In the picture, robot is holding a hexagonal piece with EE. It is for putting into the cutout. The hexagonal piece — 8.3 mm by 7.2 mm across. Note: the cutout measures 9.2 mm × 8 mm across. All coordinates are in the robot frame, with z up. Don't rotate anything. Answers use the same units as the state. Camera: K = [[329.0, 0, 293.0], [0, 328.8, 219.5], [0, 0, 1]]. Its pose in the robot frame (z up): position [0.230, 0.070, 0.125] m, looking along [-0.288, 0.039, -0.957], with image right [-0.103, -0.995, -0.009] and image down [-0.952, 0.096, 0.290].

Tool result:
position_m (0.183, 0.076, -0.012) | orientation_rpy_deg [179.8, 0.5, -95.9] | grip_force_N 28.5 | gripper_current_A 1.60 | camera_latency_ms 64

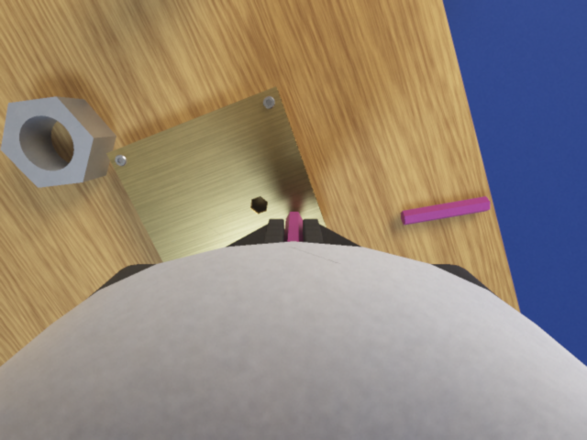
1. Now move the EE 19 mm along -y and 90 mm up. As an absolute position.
(0.183, 0.057, 0.078)
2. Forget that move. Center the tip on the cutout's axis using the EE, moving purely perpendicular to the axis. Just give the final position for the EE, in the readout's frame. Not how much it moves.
(0.191, 0.093, -0.012)
